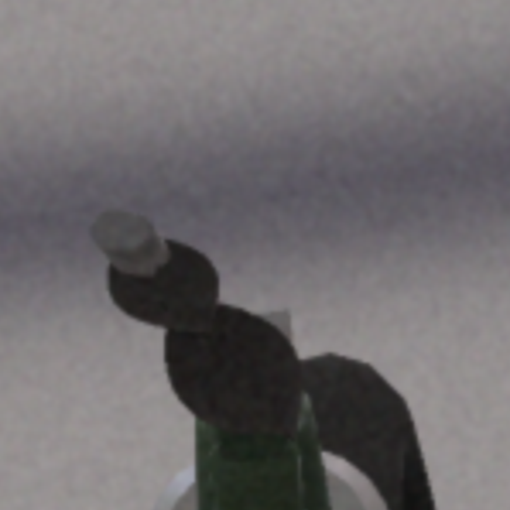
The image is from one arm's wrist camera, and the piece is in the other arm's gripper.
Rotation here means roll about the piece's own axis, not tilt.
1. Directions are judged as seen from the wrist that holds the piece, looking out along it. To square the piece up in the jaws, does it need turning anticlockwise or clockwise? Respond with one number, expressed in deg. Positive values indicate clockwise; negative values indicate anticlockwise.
16
